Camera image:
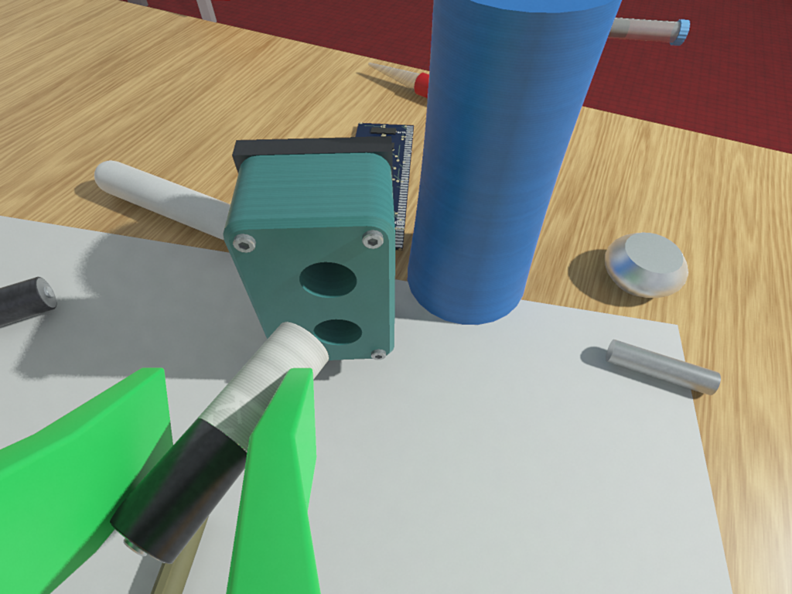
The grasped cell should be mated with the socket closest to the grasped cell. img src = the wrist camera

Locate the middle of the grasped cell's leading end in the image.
[305, 341]
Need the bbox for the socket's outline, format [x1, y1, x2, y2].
[299, 262, 356, 297]
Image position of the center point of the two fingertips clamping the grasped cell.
[230, 414]
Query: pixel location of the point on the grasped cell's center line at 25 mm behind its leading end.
[233, 428]
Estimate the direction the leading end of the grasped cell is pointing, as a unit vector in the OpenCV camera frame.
[0.51, -0.69, 0.52]
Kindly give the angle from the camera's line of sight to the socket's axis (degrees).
51
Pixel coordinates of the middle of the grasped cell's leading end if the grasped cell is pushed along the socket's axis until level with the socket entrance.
[310, 281]
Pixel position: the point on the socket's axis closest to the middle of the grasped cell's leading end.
[324, 340]
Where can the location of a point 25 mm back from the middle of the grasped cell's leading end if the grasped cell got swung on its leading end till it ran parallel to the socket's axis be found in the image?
[296, 445]
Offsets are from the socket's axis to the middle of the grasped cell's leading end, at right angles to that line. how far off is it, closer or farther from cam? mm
farther, 1.0 mm
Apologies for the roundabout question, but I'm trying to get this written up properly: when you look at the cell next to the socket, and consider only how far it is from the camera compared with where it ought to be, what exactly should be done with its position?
Move it closer to the camera
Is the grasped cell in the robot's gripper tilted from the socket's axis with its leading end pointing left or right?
Right
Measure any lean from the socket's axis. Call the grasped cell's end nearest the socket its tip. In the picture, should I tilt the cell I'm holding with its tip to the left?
Yes
